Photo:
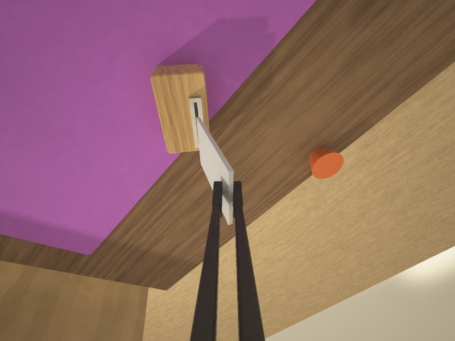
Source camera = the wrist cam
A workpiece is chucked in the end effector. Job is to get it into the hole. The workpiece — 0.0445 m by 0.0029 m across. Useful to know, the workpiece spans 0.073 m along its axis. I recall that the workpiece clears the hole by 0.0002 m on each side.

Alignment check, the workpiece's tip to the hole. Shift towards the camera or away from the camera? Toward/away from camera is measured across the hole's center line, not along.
Away

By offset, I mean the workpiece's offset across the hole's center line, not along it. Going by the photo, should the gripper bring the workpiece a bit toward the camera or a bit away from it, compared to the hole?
A bit away from the camera, 2.7 mm.

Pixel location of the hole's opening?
[198, 124]

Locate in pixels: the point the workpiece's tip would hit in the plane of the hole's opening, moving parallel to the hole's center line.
[197, 122]

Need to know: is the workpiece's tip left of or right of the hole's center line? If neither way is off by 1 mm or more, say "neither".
neither

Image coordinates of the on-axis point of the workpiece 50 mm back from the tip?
[218, 177]

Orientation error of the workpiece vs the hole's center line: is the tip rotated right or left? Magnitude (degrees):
Left, 10.6°

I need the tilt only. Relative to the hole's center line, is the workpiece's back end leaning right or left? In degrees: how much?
Right, 10.6°

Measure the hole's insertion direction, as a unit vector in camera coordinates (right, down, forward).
[-0.17, -0.61, 0.77]

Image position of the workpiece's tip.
[200, 141]
